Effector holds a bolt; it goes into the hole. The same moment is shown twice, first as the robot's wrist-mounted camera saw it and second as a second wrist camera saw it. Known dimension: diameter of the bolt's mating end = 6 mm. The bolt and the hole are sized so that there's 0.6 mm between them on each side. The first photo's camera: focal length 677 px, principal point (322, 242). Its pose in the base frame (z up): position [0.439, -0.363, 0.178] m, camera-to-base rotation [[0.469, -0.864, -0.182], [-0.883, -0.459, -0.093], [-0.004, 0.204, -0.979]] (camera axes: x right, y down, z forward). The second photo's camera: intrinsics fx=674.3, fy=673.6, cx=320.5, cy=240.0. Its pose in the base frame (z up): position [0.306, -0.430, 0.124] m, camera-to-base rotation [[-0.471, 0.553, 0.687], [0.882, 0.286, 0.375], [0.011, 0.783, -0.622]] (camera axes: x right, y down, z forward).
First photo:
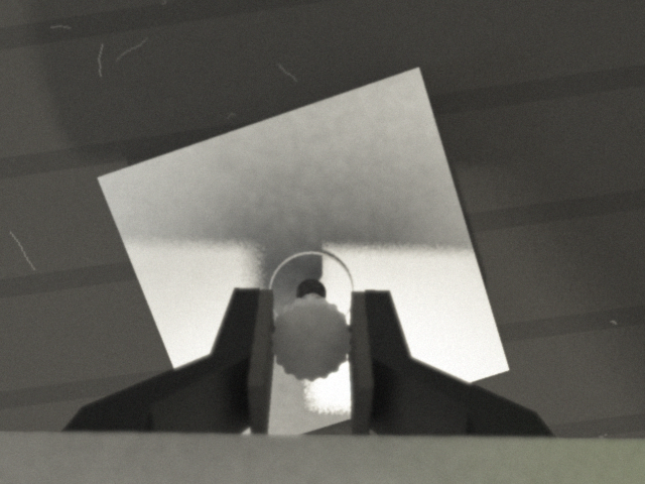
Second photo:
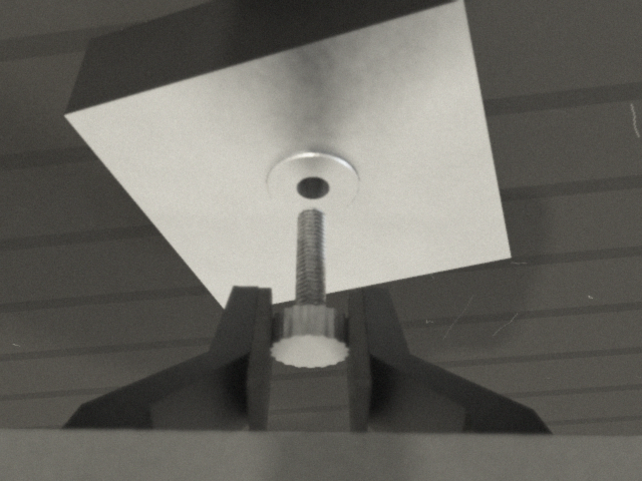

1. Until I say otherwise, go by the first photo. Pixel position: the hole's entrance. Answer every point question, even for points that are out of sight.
(311, 293)

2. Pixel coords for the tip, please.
(311, 306)

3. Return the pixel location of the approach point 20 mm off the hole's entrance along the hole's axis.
(309, 320)

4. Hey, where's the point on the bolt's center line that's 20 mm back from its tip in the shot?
(311, 328)

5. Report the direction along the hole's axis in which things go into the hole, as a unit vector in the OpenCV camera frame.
[0.00, -0.20, 0.98]

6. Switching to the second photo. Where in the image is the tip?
(311, 215)

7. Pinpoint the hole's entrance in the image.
(313, 188)

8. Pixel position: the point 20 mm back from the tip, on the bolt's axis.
(310, 301)

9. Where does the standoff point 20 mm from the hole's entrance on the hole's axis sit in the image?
(313, 263)

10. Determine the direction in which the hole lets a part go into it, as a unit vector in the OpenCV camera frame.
[-0.01, -0.78, 0.62]

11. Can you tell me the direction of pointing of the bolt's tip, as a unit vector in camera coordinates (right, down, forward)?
[0.01, -0.84, 0.55]

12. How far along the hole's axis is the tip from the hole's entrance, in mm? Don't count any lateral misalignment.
8.1 mm

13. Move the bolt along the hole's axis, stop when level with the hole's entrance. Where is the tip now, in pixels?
(311, 186)

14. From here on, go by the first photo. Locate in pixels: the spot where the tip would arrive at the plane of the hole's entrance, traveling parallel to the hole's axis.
(312, 296)

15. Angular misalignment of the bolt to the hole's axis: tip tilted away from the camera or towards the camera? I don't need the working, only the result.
Away

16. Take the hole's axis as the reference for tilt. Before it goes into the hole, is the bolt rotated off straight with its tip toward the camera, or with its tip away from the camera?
It's rotated with its tip away from the camera.
